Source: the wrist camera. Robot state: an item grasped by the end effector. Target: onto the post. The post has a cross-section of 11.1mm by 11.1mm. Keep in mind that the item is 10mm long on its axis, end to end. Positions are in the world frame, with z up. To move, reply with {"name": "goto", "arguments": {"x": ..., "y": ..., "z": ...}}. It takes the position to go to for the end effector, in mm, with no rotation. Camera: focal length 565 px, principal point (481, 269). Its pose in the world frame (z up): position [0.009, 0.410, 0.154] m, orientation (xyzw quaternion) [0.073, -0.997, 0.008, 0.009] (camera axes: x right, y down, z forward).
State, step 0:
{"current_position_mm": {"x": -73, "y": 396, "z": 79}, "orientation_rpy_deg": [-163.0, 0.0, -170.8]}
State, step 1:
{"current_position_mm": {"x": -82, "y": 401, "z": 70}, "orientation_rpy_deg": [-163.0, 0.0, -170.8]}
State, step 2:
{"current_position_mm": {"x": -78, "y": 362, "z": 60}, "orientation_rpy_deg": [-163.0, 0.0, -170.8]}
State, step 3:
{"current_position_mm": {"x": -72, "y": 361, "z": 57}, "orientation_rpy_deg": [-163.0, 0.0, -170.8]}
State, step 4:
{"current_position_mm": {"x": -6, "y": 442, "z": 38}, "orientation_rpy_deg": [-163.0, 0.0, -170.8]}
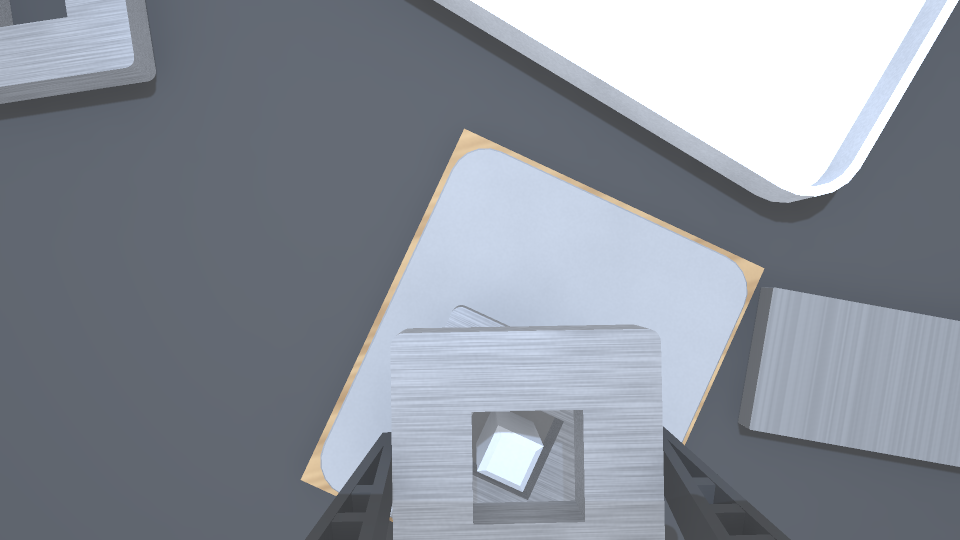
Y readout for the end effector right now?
442 mm
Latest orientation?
[-163.0, 0.0, -170.8]
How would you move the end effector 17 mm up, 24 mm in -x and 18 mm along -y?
{"name": "goto", "arguments": {"x": -30, "y": 424, "z": 55}}
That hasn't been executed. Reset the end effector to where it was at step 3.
{"name": "goto", "arguments": {"x": -72, "y": 361, "z": 57}}
